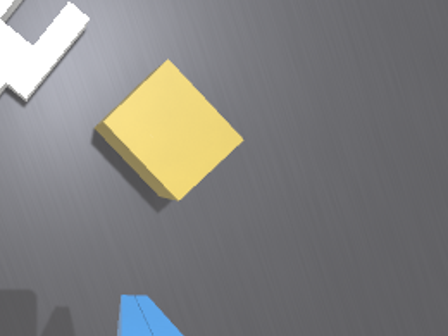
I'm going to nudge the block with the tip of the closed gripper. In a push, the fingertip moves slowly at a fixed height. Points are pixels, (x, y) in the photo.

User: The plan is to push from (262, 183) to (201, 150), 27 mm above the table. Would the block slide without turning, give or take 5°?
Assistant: Yes.
